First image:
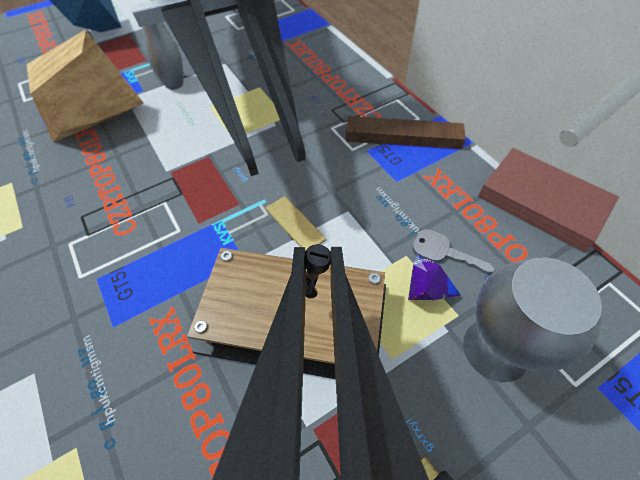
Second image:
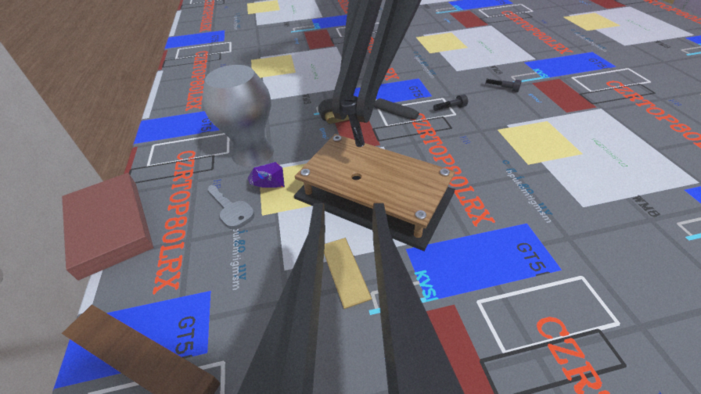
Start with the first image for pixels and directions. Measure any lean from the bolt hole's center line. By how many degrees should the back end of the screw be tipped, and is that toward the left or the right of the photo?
11°, toward the left.
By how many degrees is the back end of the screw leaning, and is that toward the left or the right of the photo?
11°, toward the right.
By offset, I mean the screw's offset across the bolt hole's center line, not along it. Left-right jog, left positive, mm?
-1.6 mm
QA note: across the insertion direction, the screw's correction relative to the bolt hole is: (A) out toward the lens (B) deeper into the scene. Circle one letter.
B
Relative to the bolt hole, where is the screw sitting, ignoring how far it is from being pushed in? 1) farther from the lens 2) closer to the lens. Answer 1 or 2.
2
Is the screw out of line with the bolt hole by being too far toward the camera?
Yes
